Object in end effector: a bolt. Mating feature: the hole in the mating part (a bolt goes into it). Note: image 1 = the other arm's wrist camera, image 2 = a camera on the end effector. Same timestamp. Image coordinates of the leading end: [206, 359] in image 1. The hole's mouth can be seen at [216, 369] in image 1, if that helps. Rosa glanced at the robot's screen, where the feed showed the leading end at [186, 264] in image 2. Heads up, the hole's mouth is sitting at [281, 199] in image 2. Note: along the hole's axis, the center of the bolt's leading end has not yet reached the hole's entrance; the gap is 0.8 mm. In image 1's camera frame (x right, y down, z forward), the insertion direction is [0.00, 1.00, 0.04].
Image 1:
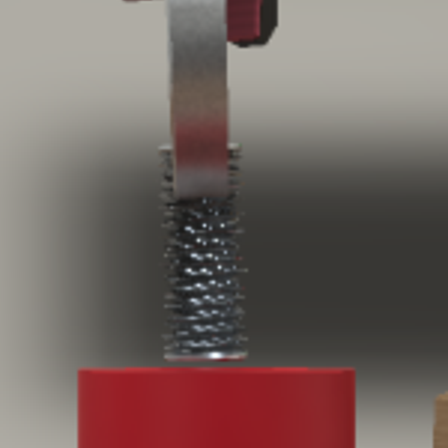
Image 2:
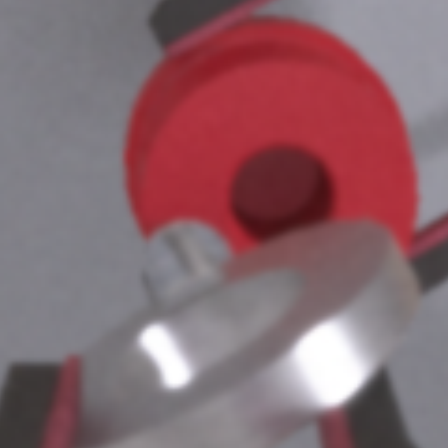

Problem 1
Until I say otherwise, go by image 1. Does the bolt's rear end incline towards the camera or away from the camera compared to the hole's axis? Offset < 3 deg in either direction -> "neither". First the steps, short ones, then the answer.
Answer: If it were straight, the bolt would be seen about 89° from end-on
It's seen about 87° from end-on
Its rear end leans 89 - 87 = 2° towards the camera, so its leading end points away from the camera
Final answer: neither
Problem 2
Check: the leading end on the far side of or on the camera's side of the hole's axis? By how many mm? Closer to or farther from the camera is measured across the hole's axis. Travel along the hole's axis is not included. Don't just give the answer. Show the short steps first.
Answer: Image 1: leading end at [206, 359], hole at [216, 369]
Image 2: leading end at [186, 264], hole at [281, 199]
Let g be the gap along the axis, d the offset away from image 1's camera, and s the offset to the right in image 1
s ≈ -0.9 mm
In image 1 it looks 0.9 mm out along the axis: 1.0 g + 0.02 d = 0.9
In image 2 it looks -9.6 mm across the axis (right is positive): -0.99 d - 0.12 s = -9.6
Solving: g = 0.7 mm, d = 9.8 mm
Final answer: 9.8 mm to the far side
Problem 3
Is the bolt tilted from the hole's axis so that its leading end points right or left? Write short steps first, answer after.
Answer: Leading end at [206, 359]
30 mm back along its center line: [196, 25]
If it were straight, that would be at [206, 28]
The difference has a component of 9.8 px left
At about 11.09 px/mm, that's 9.8 / 11.09 = 0.9 mm
Its rear end leans asin(0.9 / 30) = 2° that way, so its leading end points right
Final answer: right
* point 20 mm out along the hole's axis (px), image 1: [216, 133]
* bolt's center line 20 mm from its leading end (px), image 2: [207, 326]
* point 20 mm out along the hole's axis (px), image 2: [301, 250]
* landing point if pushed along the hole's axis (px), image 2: [186, 262]
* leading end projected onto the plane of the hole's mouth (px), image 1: [206, 367]
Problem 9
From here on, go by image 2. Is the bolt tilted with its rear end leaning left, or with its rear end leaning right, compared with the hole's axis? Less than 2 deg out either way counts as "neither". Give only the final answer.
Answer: right
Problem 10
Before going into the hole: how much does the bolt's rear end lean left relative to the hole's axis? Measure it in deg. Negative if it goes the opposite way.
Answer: -3
